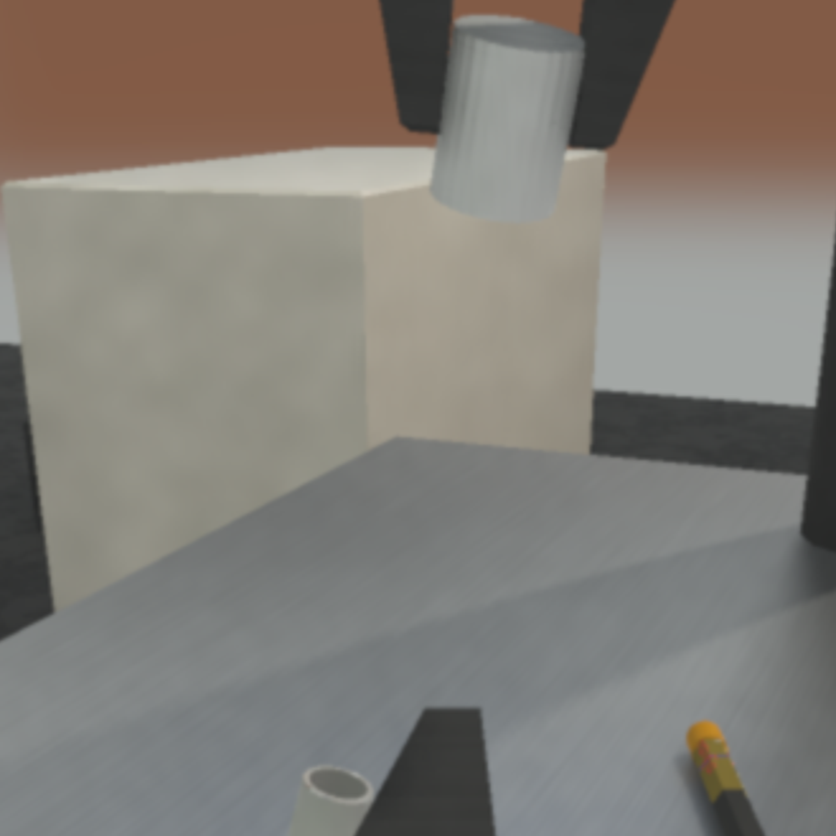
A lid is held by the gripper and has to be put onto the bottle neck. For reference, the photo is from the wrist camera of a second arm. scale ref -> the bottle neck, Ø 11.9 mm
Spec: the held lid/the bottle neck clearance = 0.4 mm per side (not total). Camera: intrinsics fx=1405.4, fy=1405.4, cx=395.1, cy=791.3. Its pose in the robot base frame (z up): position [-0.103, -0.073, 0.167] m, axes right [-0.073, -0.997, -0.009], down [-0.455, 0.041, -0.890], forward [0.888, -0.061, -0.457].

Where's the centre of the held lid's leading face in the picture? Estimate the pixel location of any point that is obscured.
[492, 199]

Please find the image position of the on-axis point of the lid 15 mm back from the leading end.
[512, 78]

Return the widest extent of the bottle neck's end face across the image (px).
73

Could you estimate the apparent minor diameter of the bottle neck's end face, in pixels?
33

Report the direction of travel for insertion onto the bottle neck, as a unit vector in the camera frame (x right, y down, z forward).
[-0.25, 0.86, 0.45]

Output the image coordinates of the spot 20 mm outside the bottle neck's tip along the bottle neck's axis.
[367, 672]

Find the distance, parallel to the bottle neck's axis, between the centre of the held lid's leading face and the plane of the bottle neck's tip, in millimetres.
90.2 mm

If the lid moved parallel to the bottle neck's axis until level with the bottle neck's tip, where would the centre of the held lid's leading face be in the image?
[339, 780]

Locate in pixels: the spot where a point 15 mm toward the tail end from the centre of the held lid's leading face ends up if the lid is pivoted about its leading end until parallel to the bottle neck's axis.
[524, 78]

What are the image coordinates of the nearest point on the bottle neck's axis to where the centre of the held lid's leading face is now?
[492, 200]

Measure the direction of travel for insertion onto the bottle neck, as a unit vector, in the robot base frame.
[0.02, 0.25, -0.97]

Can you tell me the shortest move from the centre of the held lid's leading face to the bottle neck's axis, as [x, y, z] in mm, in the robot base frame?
[-1.1, 0.1, 0.0]

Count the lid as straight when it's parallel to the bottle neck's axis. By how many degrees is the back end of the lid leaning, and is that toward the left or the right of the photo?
5°, toward the left.

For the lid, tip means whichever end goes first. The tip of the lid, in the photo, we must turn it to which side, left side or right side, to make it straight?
left

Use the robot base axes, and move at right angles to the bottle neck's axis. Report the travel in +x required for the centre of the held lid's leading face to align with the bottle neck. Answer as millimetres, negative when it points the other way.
-1.1

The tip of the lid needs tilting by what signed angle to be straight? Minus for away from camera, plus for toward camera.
+14°

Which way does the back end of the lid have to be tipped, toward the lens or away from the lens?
Away from the lens
